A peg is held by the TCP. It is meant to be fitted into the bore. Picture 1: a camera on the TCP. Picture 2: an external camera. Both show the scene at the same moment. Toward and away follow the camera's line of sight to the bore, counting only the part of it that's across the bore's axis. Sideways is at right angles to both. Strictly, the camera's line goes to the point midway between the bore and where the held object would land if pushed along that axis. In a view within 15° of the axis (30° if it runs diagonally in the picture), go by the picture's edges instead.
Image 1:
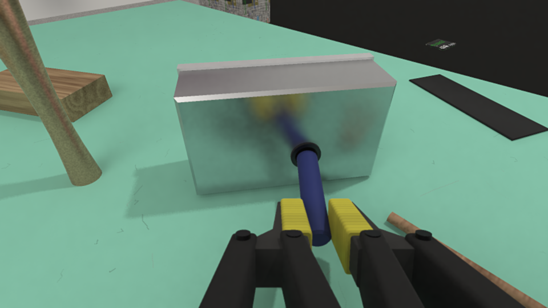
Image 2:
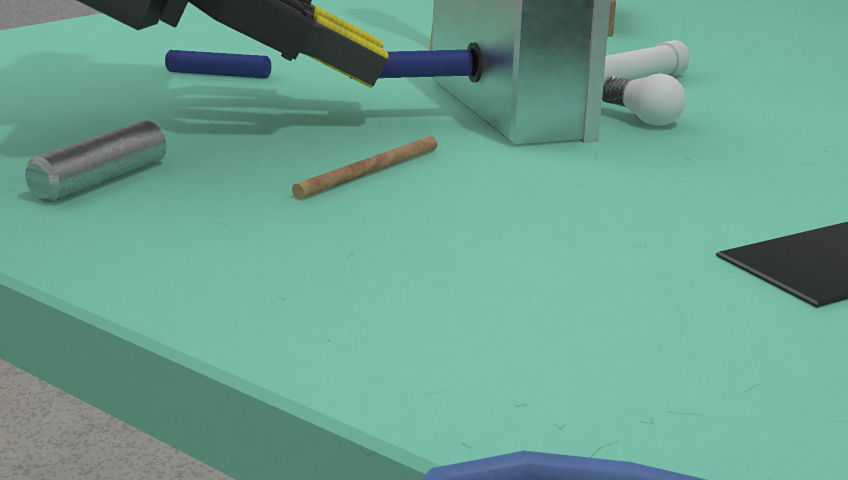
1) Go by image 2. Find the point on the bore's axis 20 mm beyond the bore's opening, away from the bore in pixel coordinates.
[426, 65]

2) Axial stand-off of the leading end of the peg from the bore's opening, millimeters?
0.8 mm

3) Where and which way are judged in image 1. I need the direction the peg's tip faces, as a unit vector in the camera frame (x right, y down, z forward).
[0.00, -0.63, 0.77]

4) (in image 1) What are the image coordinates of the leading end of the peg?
[306, 157]

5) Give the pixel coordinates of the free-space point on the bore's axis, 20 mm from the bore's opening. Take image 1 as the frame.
[316, 182]

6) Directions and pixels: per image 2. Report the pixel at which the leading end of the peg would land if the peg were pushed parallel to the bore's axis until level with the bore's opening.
[472, 62]

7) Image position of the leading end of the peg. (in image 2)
[470, 62]

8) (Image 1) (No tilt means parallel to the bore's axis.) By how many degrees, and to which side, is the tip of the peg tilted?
9° to the right

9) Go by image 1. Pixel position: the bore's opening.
[306, 156]

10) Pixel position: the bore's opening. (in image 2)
[472, 62]

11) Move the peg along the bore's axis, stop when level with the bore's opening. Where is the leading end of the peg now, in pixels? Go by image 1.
[306, 156]

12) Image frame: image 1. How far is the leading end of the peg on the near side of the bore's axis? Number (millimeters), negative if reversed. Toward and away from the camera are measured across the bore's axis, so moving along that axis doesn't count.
0.0

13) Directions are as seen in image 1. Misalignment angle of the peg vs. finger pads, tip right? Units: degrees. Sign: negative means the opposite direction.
0
